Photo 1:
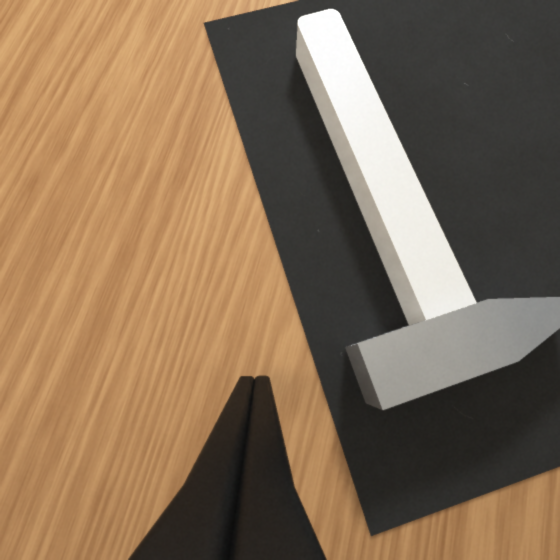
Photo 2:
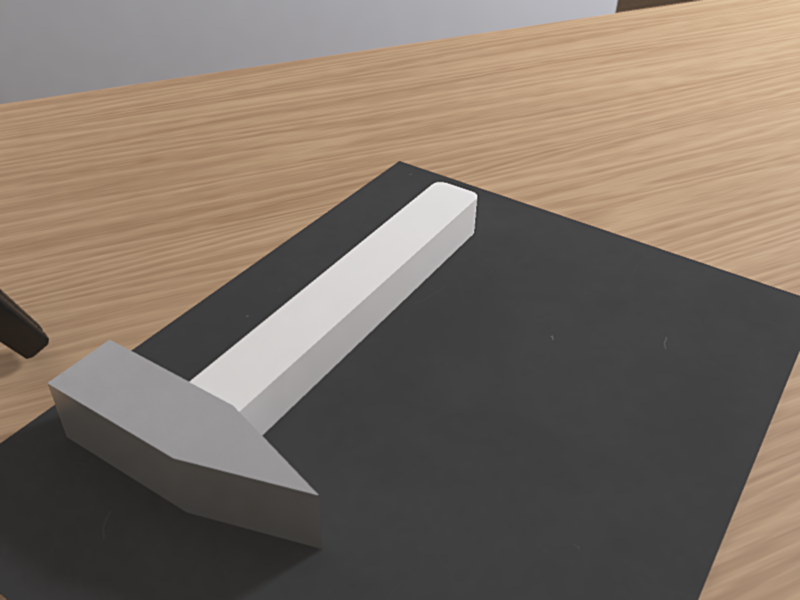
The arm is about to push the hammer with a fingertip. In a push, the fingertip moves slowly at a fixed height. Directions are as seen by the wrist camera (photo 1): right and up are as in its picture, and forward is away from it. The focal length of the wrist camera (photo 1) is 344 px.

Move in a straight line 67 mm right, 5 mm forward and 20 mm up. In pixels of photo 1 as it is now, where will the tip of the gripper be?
[405, 337]

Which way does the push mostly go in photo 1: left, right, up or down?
right

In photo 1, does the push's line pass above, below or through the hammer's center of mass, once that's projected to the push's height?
Through it

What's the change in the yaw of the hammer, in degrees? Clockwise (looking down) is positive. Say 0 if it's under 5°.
0
